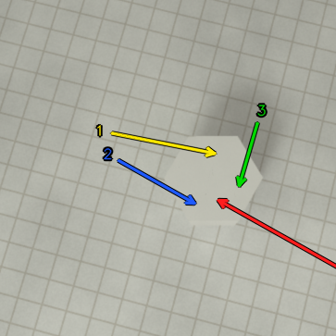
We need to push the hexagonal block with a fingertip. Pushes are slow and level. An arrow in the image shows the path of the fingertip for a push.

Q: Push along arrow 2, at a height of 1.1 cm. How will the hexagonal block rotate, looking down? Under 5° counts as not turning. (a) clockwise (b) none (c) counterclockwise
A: c
